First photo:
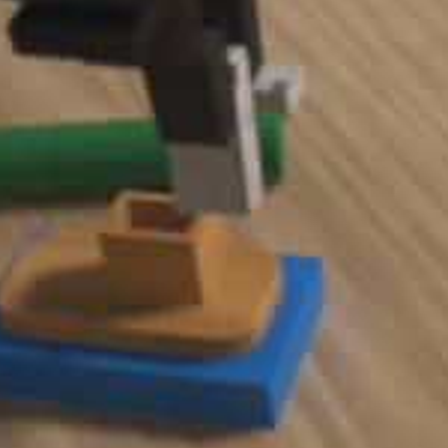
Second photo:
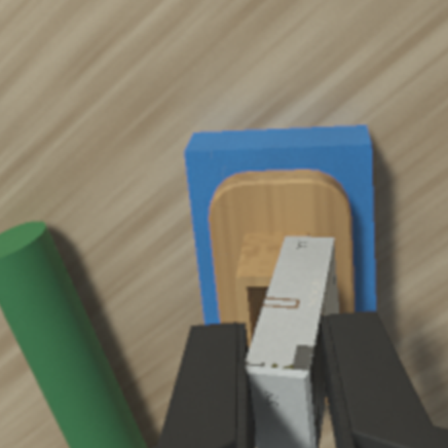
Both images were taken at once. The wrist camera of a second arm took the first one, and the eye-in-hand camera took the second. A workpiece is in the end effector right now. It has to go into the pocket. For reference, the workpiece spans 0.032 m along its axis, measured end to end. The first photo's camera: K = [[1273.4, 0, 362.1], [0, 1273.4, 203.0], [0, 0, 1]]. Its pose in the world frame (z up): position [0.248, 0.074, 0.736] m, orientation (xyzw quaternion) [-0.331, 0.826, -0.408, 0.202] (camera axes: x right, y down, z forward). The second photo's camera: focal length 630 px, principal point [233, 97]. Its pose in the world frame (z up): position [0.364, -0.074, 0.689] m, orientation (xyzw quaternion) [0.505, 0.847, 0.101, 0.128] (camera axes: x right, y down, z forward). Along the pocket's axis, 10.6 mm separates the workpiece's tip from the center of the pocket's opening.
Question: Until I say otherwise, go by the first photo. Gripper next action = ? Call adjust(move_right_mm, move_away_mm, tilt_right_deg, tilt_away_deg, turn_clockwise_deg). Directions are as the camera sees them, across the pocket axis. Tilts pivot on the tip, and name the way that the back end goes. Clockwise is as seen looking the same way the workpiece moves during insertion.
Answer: adjust(-13.1, 15.6, -1, -8, 1)
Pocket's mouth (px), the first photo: [156, 215]
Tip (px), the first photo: [220, 206]
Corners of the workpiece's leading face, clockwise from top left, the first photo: [193, 196], [259, 199], [248, 216], [180, 213]
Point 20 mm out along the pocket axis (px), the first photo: [140, 136]
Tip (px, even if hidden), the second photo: [313, 272]
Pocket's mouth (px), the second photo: [275, 322]
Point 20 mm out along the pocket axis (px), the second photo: [269, 396]
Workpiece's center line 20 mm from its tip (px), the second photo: [295, 351]
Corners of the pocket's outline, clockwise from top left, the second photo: [246, 286], [299, 285], [304, 358], [253, 358]
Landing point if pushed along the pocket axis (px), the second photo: [312, 241]
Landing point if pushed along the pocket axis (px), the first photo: [227, 248]

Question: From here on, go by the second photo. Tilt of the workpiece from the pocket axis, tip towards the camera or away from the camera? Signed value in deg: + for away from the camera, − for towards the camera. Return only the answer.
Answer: -3

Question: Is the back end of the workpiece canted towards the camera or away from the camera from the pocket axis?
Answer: Away
